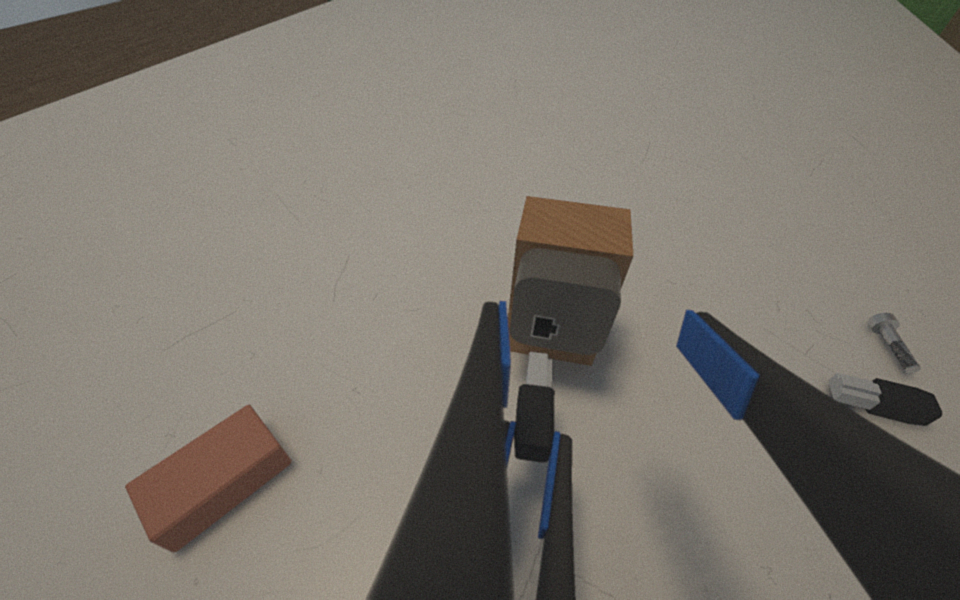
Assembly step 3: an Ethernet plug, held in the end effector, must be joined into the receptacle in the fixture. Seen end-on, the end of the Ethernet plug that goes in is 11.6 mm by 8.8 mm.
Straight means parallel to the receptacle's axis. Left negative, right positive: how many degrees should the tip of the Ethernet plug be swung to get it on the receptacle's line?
4°
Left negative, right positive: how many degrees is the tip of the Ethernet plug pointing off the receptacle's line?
-4°
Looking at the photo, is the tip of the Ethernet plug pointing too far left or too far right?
It's pointing too far left.
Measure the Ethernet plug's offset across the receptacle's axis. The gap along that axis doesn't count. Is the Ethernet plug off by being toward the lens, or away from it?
Away from the lens, 3 mm.
